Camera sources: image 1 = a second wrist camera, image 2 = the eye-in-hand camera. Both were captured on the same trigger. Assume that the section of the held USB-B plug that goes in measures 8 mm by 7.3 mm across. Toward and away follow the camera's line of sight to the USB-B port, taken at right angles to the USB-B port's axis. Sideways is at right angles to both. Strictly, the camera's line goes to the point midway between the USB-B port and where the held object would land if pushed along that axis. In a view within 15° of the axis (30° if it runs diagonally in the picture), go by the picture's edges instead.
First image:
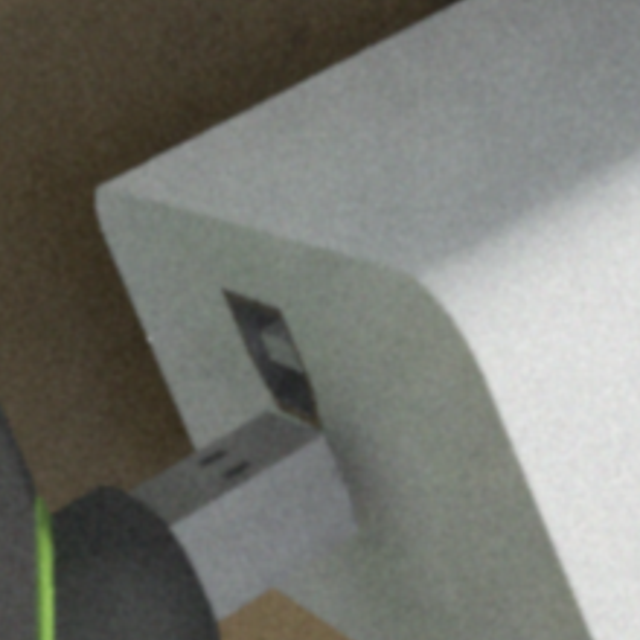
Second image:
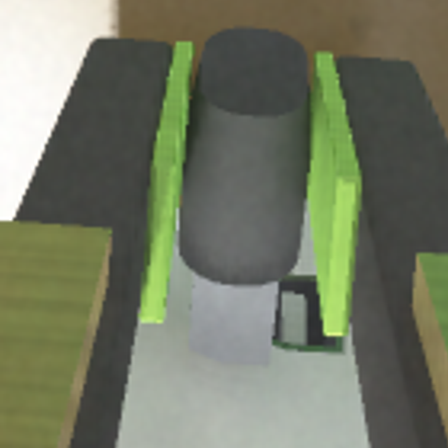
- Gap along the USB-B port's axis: 1.9 mm
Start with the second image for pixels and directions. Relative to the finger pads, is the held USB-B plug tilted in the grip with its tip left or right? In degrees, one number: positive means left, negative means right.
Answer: 0.0
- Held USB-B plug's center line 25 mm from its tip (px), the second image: (250, 111)
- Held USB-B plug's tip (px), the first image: (318, 471)
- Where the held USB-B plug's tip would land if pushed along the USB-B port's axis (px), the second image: (228, 345)
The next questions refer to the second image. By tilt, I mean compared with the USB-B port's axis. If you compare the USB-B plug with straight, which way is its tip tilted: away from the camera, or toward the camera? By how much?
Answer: Away from the camera, 2.1 degrees
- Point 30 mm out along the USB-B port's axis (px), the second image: (325, 46)
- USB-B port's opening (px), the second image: (294, 311)
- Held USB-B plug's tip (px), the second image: (229, 330)
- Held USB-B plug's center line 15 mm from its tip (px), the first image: (122, 590)
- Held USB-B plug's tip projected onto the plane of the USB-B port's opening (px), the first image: (342, 457)
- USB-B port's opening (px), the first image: (275, 359)
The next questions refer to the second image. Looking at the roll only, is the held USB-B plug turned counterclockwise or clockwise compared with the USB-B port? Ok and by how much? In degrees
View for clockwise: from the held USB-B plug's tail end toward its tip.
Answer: Clockwise, 0.6 degrees
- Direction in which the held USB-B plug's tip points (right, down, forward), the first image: [0.85, -0.39, 0.35]
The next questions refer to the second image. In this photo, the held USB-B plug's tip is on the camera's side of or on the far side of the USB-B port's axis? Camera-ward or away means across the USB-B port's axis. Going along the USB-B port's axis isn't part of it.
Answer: Camera's side
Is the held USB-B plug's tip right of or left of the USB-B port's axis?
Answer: Left
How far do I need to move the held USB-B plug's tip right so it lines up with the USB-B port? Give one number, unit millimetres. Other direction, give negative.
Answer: +5.8
